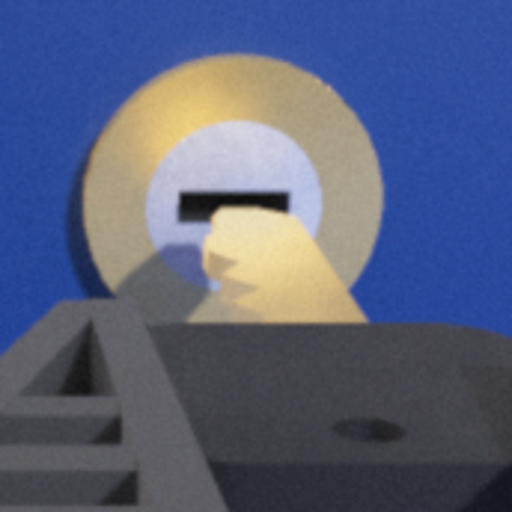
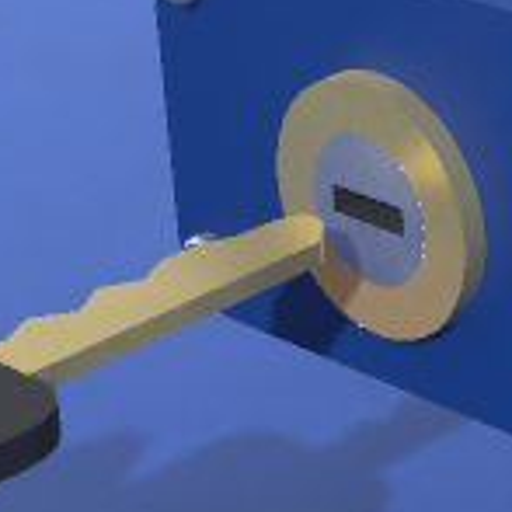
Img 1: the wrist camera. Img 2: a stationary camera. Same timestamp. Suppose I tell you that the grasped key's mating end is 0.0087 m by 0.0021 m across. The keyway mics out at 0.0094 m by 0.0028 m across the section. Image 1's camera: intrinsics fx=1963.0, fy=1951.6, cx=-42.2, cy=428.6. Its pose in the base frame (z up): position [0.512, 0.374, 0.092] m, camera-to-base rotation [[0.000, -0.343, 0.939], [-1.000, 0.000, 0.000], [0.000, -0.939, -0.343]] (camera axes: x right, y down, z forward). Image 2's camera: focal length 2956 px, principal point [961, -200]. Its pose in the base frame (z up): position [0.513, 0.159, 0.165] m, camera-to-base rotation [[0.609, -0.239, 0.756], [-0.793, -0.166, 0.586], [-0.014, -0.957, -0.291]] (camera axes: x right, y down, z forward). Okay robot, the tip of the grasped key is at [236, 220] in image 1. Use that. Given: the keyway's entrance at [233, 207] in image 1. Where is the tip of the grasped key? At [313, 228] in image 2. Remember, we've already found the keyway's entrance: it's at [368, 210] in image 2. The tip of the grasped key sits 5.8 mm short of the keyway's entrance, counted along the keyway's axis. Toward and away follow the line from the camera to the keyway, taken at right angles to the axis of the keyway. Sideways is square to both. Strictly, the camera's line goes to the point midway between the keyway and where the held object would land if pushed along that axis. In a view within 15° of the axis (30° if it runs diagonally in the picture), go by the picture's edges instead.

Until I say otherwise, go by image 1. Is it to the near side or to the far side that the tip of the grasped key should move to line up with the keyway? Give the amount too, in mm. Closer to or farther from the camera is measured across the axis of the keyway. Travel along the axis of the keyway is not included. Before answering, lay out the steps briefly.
Image 1: leading end at [236, 220], keyway at [233, 207]
Image 2: leading end at [313, 228], keyway at [368, 210]
Let g be the gap along the axis, d the offset away from image 1's camera, and s the offset to the right in image 1
s ≈ -0.3 mm
In image 1 it looks 1.1 mm out along the axis: 0.27 g + 0.96 d = 1.1
In image 2 it looks 4.9 mm out along the axis: 0.81 g - 0.58 s = 4.9
Solving: g = 5.8 mm, d = -0.5 mm
Final answer: 0.5 mm to the far side
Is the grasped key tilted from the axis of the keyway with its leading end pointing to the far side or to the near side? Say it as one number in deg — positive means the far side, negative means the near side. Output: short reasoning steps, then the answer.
Leading end at [236, 220]
50 mm back along its center line: [353, 432]
If it were straight, that would be at [353, 432]
The difference has a component of 0.0 px to the far side
At about 16.17 px/mm, that's 0.0 / 16.17 = 0.0 mm
Its tail end leans asin(0.0 / 50) = 0° that way
Final answer: 0
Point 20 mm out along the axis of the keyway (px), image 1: [269, 270]
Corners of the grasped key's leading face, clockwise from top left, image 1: [221, 207], [253, 207], [252, 233], [219, 233]
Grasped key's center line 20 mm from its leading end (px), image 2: [128, 311]
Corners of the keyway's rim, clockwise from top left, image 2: [332, 183], [402, 208], [405, 237], [334, 211]
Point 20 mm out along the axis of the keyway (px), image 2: [189, 291]
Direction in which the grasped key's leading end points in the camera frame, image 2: [0.61, -0.24, 0.76]
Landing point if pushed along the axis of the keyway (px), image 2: [364, 205]
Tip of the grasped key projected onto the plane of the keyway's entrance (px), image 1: [227, 203]
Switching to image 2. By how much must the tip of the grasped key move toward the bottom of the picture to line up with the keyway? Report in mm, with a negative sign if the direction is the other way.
0.5
